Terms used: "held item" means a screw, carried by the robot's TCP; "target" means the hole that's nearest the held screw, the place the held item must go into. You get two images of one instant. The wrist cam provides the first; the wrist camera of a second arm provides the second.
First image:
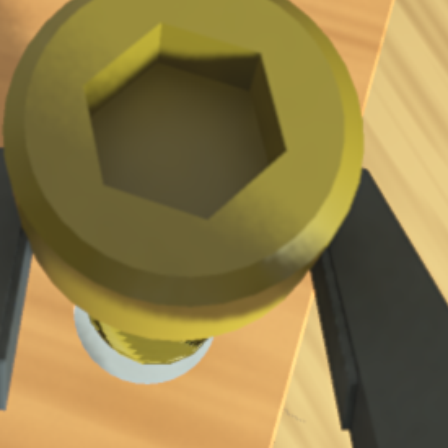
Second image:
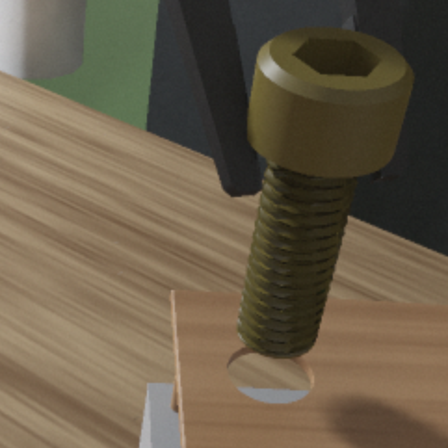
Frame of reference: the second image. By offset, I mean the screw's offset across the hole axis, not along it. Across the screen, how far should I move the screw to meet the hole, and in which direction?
0.8 mm to the right

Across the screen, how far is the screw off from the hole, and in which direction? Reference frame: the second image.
0.8 mm to the left

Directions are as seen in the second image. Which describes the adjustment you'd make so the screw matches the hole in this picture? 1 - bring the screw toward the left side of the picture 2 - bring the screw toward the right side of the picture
2
